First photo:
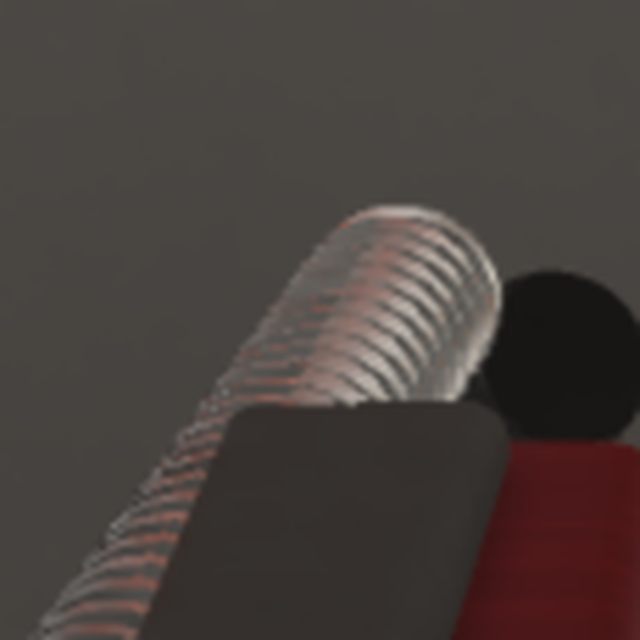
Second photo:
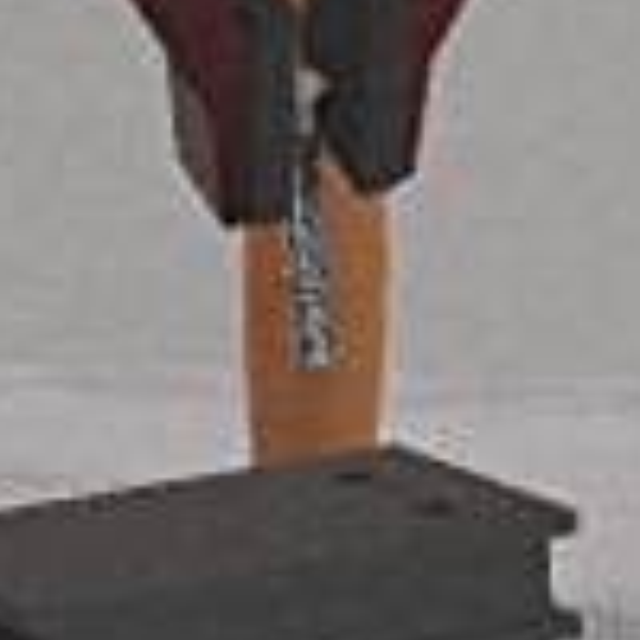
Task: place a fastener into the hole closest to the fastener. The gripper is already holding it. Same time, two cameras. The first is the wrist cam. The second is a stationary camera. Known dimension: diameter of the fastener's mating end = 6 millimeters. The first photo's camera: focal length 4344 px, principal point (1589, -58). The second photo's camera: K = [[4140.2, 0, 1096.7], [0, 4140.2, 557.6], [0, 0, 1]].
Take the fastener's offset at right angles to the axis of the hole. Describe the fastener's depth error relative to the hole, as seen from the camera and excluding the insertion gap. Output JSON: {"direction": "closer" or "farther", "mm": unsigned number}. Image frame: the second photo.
{"direction": "farther", "mm": 1.5}
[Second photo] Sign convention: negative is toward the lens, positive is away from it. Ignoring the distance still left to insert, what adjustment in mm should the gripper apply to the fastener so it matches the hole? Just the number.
-1.5
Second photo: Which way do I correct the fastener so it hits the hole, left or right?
right
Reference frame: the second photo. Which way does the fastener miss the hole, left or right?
left
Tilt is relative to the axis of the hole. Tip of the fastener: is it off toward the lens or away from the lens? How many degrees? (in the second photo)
Away from the lens, 22°
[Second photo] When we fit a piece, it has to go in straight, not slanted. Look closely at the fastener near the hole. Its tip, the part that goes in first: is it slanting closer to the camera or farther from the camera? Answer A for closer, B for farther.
B
